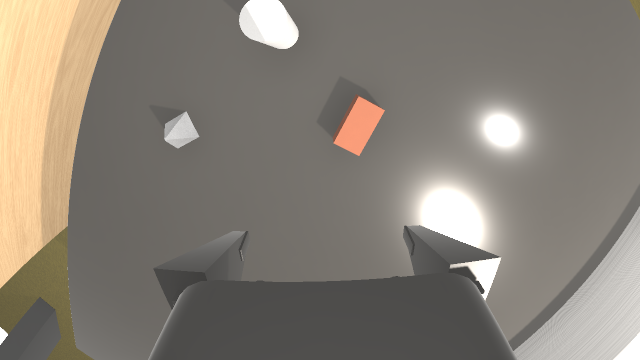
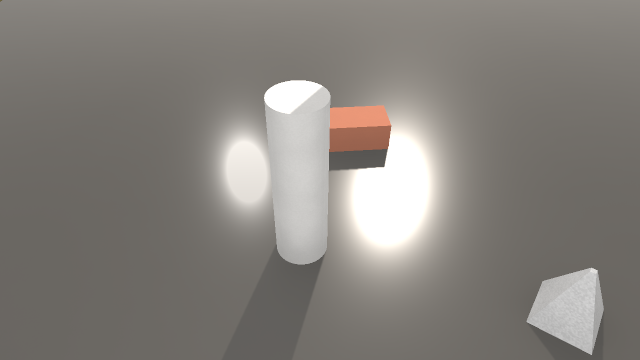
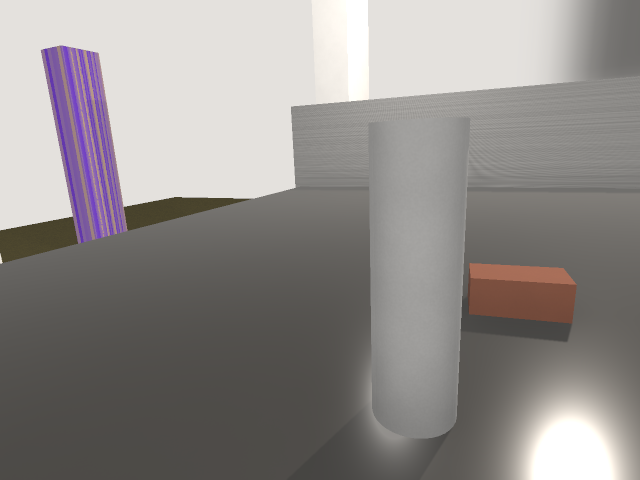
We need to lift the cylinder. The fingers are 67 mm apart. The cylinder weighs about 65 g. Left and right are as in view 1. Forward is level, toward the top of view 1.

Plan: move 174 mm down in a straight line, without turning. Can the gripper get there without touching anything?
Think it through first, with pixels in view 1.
Path of the gripper's tip: [326, 234] to [323, 135]
Height above the table: 183 mm to 9 mm
After 162 mm, a finger hits the plastic block at [358, 140].
Answer: No.
